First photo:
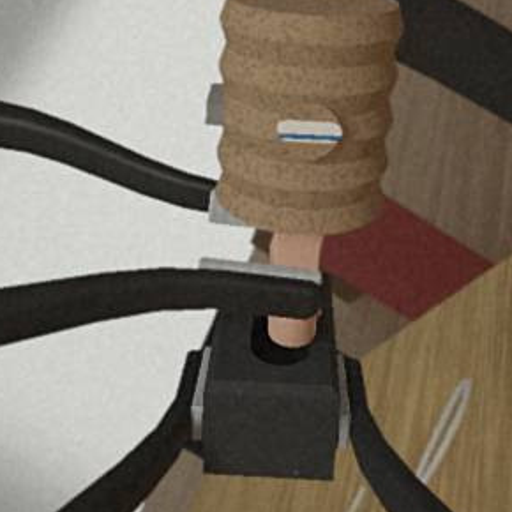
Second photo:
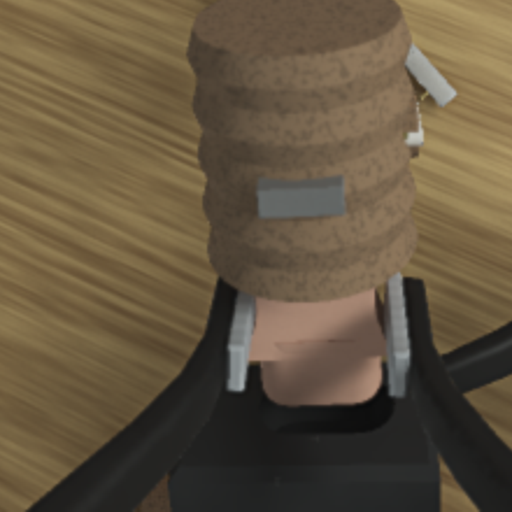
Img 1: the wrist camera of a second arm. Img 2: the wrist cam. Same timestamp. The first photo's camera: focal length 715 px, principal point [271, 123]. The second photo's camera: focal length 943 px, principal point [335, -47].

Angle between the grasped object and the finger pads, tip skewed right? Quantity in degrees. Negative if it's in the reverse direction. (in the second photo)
5.1
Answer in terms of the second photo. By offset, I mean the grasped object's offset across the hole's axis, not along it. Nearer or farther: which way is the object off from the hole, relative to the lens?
Farther
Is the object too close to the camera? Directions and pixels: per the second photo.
No.
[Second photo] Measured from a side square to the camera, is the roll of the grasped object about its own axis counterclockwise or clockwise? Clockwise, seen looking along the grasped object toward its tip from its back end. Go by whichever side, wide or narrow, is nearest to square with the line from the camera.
clockwise
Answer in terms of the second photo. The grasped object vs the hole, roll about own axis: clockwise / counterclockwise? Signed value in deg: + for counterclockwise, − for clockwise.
1.5
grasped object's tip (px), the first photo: [291, 317]
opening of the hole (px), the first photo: [281, 329]
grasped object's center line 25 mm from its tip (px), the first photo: [298, 207]
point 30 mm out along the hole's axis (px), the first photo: [288, 196]
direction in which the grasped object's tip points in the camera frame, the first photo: [-0.05, 0.94, 0.35]
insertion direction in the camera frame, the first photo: [-0.04, 0.94, 0.35]
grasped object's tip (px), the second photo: [322, 384]
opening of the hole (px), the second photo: [326, 404]
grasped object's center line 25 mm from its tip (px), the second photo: [313, 254]
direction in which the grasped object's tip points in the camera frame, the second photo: [0.05, 0.95, 0.29]
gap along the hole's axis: 2.4 mm
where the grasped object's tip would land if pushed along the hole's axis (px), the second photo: [323, 396]
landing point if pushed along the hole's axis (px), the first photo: [290, 327]
